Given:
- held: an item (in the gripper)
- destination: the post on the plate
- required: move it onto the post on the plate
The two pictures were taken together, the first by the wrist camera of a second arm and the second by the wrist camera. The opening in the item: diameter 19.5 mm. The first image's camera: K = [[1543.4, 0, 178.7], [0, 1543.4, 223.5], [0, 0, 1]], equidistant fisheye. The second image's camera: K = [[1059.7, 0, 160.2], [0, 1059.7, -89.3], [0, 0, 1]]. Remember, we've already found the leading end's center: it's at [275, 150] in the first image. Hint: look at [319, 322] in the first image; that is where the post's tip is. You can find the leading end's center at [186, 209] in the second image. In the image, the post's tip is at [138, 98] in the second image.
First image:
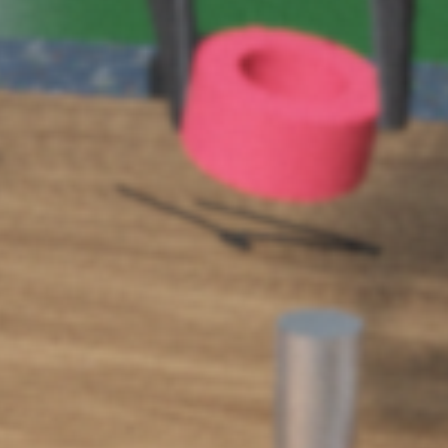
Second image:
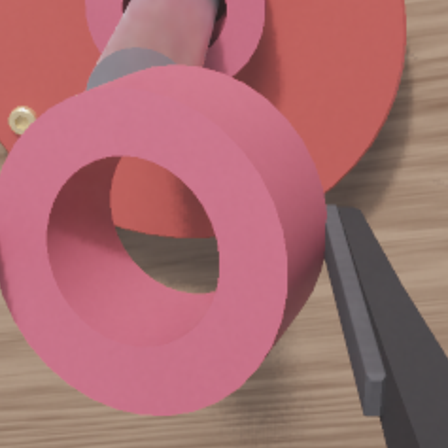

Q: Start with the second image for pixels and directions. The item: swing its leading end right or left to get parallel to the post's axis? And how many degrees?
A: Left, 18 deg
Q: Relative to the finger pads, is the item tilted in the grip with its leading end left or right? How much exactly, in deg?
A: Right, 23 deg
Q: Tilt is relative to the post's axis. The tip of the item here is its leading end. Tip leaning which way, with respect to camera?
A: Away from the camera.
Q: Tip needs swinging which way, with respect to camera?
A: Toward the camera.
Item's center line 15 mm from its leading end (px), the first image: [292, 75]
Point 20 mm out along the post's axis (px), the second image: [115, 158]
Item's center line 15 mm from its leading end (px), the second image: [131, 250]
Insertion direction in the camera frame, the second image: [0.13, -0.20, 0.97]
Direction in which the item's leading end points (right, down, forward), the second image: [0.40, -0.02, 0.92]
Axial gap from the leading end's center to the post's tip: 30.0 mm
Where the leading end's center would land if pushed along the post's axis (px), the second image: [208, 109]
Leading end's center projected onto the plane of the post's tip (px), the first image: [271, 312]
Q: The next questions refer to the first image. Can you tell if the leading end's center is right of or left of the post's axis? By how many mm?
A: Left, 8.7 mm
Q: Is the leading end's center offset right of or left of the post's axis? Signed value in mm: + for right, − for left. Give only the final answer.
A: -8.7
